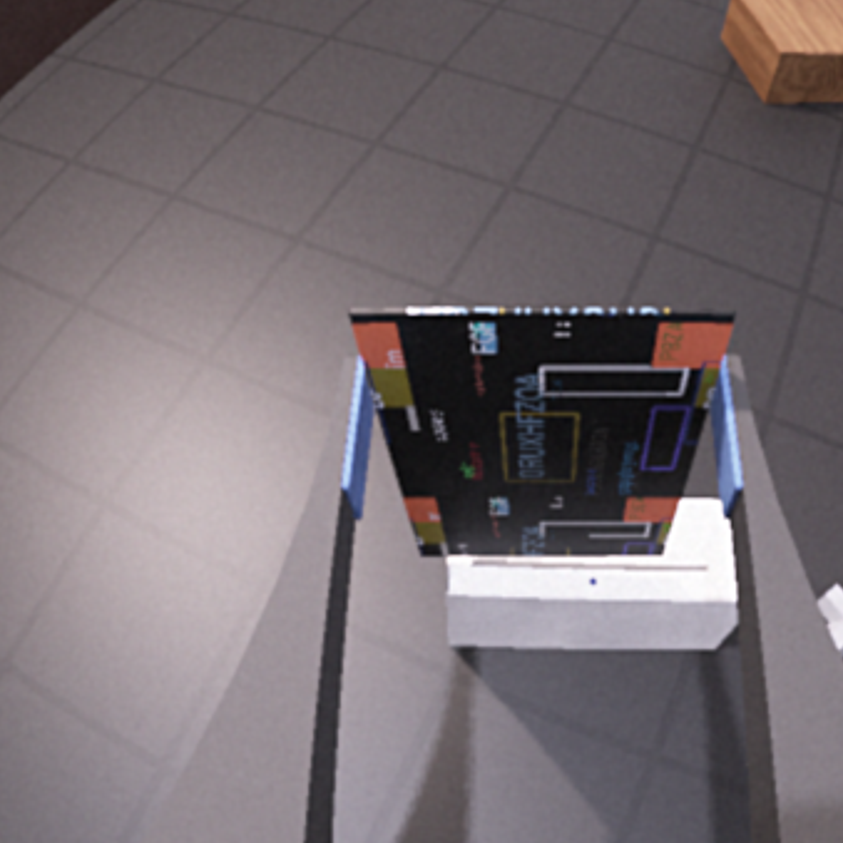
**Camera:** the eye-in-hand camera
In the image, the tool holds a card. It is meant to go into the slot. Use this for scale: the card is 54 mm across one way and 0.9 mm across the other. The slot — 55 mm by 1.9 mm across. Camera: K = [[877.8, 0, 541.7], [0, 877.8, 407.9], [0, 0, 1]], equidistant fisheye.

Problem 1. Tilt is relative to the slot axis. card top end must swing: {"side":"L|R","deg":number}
{"side":"R","deg":5}
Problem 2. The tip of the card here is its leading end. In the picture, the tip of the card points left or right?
right
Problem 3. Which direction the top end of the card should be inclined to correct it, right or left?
It should be inclined to the right.
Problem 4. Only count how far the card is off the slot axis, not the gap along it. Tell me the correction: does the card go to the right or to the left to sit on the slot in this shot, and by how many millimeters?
To the right, 11.5 millimeters
